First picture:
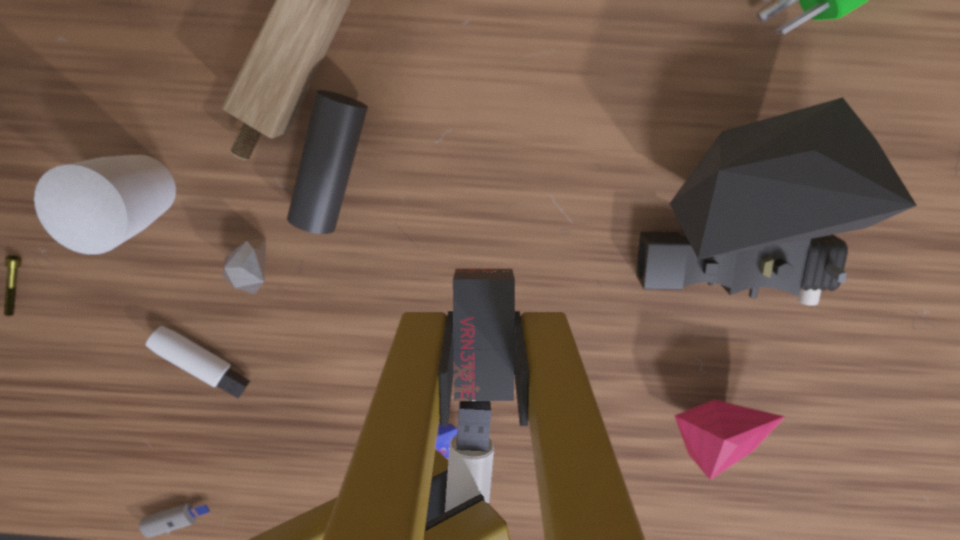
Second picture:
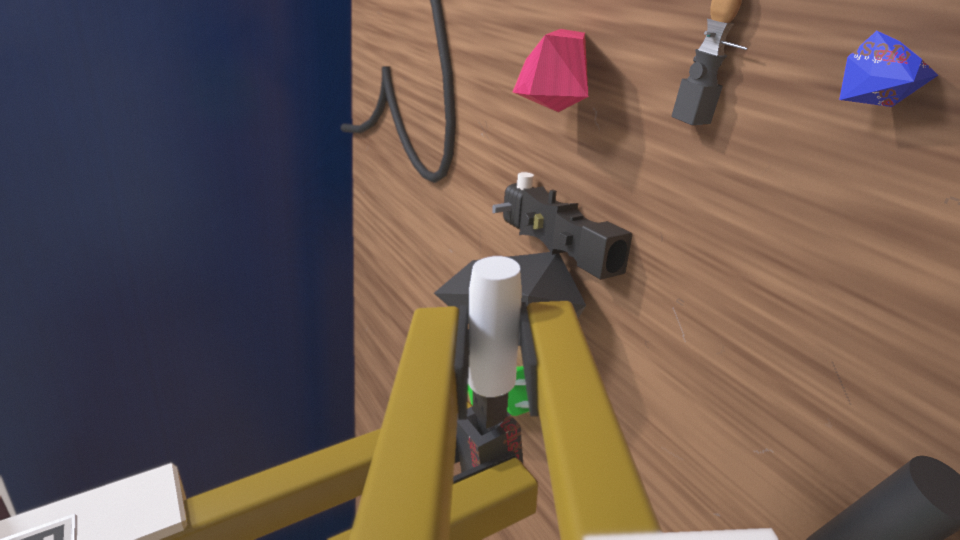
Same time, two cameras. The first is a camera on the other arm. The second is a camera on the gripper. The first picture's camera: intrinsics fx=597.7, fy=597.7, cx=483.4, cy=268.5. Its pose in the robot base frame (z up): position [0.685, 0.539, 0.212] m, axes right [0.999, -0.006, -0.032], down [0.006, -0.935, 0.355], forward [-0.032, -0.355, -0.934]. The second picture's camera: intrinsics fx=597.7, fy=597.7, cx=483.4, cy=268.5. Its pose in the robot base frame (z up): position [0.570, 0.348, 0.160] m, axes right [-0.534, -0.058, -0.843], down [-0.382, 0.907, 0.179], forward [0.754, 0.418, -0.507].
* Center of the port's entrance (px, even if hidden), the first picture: (483, 390)
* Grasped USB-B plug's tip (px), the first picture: (475, 401)
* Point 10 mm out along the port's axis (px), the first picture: (483, 427)
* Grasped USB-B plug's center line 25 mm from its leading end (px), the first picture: (468, 486)
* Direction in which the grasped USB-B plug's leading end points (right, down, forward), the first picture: [0.07, -0.96, -0.27]
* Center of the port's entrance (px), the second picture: (485, 420)
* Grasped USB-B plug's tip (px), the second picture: (490, 415)
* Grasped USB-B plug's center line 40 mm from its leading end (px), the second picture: (495, 294)
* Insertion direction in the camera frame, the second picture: [0.09, 0.86, 0.50]
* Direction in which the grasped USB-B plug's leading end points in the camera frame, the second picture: [-0.02, 0.85, 0.52]
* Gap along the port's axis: 3.3 mm
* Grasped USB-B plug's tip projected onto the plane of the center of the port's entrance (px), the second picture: (491, 424)
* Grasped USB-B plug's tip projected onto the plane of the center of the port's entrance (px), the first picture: (475, 389)
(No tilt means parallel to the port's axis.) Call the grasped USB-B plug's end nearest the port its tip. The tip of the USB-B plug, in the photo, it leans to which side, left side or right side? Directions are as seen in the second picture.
left
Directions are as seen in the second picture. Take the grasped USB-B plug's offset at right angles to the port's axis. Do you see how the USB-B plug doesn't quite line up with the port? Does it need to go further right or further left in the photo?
It needs to go further left.
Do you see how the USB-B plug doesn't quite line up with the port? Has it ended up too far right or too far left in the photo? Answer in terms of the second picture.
It's ended up too far right.
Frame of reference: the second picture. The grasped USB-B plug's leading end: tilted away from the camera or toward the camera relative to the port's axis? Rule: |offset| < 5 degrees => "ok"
ok
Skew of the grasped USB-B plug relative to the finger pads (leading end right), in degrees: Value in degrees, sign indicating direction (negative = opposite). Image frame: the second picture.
-4
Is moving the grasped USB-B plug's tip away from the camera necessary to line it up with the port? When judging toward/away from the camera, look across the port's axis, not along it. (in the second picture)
Yes
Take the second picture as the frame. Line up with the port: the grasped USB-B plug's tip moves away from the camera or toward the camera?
Away
